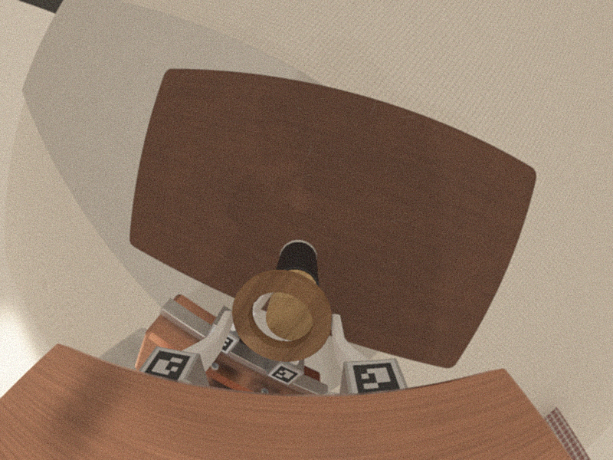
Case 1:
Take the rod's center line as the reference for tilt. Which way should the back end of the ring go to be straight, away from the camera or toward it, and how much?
Away from the camera, 4 degrees.

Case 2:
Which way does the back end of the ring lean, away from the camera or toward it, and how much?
Toward the camera, 4 degrees.

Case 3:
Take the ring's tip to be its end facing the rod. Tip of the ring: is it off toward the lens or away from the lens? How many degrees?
Away from the lens, 4°

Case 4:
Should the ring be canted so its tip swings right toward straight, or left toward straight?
Left

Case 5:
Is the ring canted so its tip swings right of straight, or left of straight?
Right

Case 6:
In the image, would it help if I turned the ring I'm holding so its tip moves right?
No

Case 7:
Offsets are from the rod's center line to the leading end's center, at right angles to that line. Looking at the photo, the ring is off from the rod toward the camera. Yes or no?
Yes

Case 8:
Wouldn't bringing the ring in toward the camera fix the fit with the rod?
No

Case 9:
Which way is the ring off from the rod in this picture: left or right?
left
